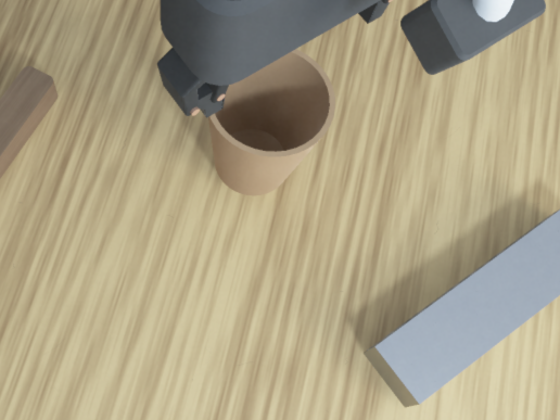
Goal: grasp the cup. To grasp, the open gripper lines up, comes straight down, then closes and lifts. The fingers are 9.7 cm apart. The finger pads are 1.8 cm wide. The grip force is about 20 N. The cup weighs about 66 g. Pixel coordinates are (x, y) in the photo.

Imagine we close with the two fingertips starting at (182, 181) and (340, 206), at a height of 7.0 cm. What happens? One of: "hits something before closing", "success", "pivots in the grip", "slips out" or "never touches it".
never touches it
